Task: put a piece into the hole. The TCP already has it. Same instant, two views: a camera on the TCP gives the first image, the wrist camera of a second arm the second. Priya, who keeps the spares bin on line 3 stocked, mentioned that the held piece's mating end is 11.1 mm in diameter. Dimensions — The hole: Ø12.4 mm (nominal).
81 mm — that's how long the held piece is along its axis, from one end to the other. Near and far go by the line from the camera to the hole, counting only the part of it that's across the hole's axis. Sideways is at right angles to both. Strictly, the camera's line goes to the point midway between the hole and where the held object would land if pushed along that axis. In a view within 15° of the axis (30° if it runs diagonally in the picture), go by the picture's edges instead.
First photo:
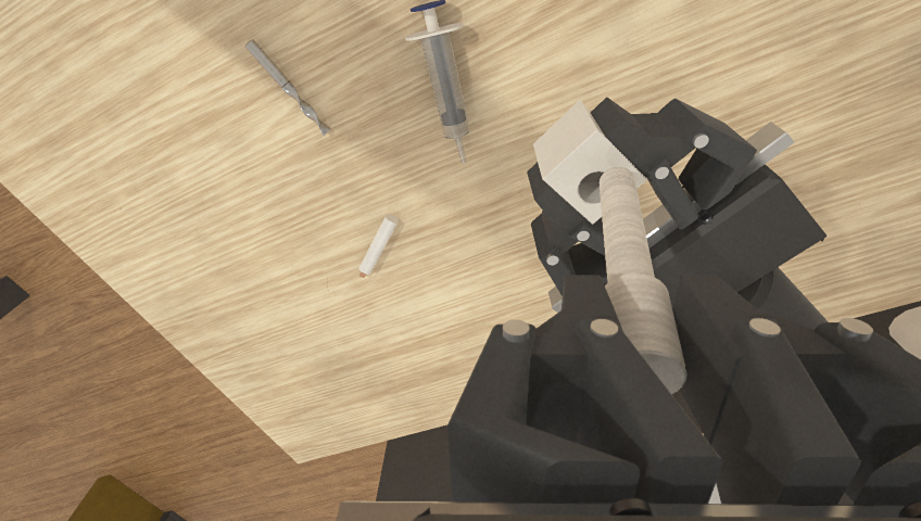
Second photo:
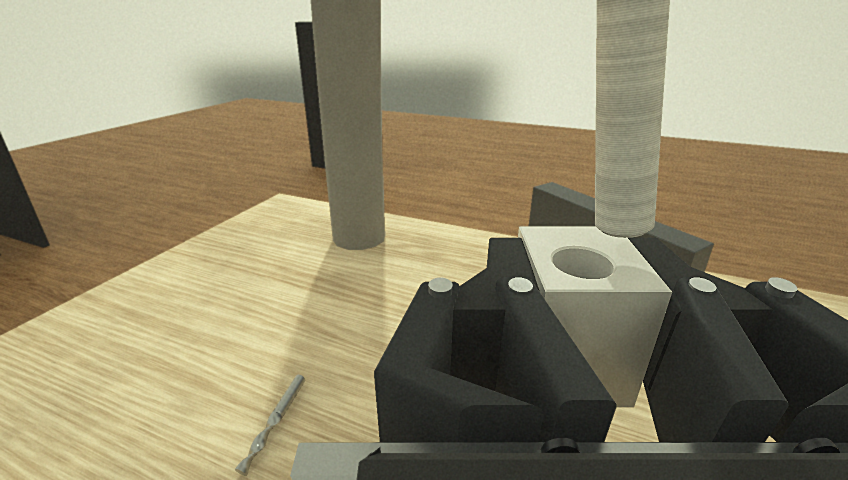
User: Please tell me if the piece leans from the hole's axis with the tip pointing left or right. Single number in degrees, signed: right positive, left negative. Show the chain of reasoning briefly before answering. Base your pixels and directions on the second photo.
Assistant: Tip at [623, 227]
30 mm back along its center line: [629, 74]
If it were straight, that would be at [661, 73]
The difference has a component of 31.8 px left
At about 6.25 px/mm, that's 31.8 / 6.25 = 5.1 mm
Its rear end leans asin(5.1 / 30) = 10° that way, so its tip points right
Answer: 10
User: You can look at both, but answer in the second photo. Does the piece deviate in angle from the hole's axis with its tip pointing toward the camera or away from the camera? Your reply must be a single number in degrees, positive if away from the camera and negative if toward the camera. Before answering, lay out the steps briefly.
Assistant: If it were straight, the piece would be seen about 65° from end-on
It's seen about 65° from end-on
Its rear end leans 65 - 65 = 0°
Answer: 0
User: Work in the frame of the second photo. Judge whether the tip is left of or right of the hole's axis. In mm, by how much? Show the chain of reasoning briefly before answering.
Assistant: Tip at [623, 227], hole at [582, 261]
Gap along the axis ≈ 7.2 mm
Pushed straight in, it lands at [616, 258]
Its miss has a component of 32.0 px right
Scale that way ≈ 5.08 px/mm
Offset = 32.0 / 5.08 = 6.3 mm
Answer: right, 6.3 mm
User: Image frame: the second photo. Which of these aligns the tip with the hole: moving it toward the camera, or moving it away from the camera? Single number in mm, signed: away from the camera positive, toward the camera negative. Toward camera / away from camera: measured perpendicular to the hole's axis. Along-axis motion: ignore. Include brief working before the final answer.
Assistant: The second photo: tip at [623, 227], hole at [582, 261]
The first photo: tip at [616, 180], hole at [596, 188]
Let g be the gap along the axis, d the offset away from the second photo's camera, and s the offset to the right in the second photo
s ≈ 6.3 mm
In the second photo it looks 8.3 mm out along the axis: 0.87 g + 0.5 d - 0.02 s = 8.3
In the first photo it looks 0.5 mm out along the axis: 0.5 g - 0.86 d + 0.1 s = 0.5
Solving: g = 7.2 mm, d = 4.3 mm
Answer: -4.3
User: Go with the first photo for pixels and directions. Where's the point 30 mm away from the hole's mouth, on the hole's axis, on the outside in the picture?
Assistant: [617, 234]
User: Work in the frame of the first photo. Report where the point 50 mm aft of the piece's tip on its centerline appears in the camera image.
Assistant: [630, 279]
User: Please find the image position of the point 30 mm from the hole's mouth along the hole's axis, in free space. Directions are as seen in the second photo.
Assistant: [612, 117]
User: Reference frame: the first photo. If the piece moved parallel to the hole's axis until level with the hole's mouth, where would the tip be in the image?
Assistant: [611, 171]
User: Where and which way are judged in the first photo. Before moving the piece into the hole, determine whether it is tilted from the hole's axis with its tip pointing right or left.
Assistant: right
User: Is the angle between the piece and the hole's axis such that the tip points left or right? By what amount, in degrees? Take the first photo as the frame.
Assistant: right, 10°
